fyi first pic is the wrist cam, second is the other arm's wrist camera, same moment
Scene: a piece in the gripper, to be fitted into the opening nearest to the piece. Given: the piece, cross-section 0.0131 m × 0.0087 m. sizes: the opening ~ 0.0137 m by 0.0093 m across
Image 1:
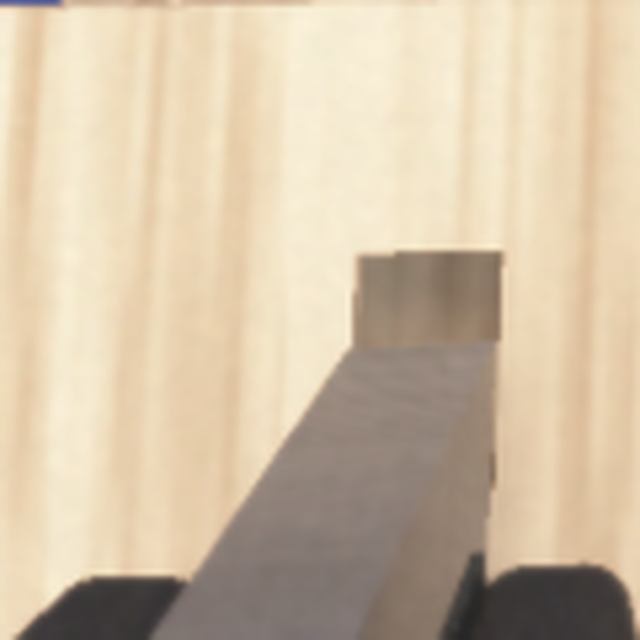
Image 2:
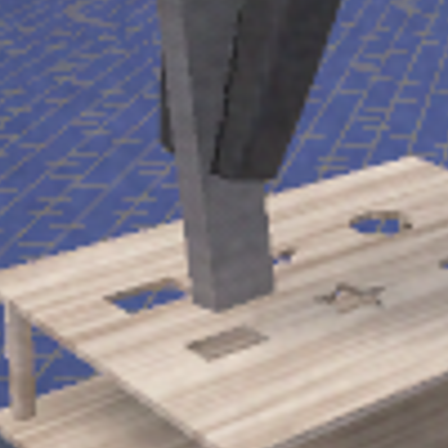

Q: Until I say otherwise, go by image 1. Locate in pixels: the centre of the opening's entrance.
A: (424, 370)

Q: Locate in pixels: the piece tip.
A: (415, 469)

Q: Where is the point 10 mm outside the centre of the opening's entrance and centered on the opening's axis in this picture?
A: (375, 430)

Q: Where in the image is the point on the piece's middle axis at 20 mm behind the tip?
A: (346, 607)

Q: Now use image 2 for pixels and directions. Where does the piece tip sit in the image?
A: (234, 298)

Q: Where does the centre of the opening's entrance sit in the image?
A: (227, 342)

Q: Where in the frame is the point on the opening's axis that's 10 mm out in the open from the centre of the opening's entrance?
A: (226, 294)

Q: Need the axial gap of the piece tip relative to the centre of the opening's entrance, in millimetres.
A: 7.7 mm

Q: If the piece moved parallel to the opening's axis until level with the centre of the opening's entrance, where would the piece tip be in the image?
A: (235, 334)

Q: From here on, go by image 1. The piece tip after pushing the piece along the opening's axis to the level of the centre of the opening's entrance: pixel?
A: (451, 420)

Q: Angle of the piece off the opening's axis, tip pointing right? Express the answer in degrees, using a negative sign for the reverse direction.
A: -6

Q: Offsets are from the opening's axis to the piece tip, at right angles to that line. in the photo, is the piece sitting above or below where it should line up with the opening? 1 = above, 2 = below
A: 2

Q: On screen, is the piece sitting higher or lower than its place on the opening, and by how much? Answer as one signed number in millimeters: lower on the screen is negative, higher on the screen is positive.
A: -2.8 mm

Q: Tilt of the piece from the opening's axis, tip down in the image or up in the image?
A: down

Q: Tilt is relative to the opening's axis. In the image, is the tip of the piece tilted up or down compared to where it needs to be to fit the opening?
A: down

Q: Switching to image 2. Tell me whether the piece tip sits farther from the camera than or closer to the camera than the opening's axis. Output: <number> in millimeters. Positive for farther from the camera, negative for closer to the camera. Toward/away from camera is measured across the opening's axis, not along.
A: +3.0

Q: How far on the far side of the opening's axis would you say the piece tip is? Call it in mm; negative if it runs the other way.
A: +3.0
